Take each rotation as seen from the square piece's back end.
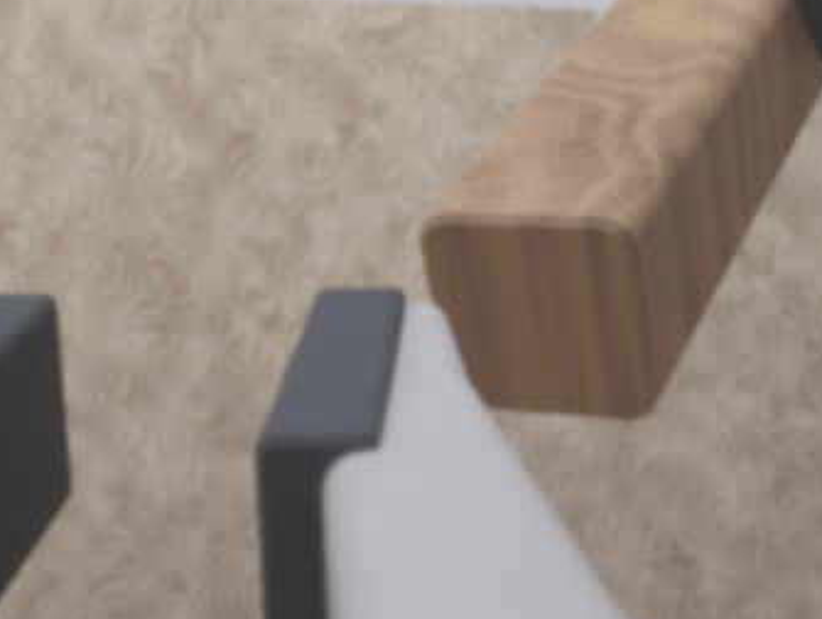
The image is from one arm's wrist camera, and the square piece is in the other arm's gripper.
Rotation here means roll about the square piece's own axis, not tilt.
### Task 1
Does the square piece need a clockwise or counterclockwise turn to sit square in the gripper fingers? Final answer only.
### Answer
clockwise
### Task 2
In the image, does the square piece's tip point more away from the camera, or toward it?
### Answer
toward
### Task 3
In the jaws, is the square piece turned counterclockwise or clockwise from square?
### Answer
counterclockwise
